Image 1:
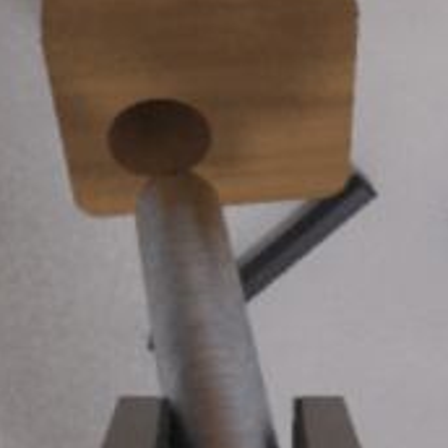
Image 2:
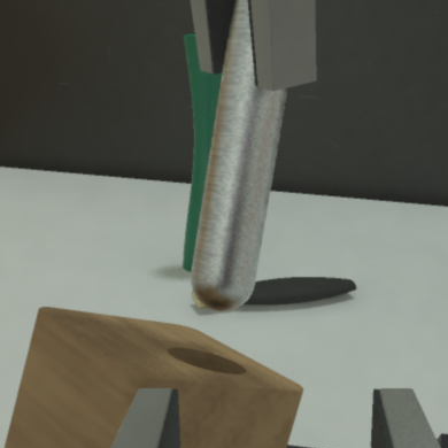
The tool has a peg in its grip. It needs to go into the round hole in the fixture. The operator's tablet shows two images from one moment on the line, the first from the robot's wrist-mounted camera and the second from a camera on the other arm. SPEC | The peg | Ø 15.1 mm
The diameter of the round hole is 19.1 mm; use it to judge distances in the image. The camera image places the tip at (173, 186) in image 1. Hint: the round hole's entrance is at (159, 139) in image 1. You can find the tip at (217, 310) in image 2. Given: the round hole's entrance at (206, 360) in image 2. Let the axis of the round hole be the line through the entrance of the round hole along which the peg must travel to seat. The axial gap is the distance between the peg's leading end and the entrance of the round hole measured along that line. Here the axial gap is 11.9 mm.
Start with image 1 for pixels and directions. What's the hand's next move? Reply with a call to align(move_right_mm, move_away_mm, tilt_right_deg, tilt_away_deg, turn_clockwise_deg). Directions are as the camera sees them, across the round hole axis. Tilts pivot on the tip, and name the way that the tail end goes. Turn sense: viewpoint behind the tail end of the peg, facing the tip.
align(-1.8, -0.5, -4, 5, 0)

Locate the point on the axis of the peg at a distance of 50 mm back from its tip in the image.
(215, 405)

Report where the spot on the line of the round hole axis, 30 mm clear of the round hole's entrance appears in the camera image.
(167, 261)

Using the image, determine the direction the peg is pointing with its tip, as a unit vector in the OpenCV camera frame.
[-0.16, -0.70, 0.70]

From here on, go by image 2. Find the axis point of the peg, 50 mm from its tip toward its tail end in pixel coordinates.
(252, 94)

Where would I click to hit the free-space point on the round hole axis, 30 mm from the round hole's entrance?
(241, 236)

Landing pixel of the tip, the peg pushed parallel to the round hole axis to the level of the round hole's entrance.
(204, 358)

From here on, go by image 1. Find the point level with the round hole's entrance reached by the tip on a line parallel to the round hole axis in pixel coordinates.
(170, 141)
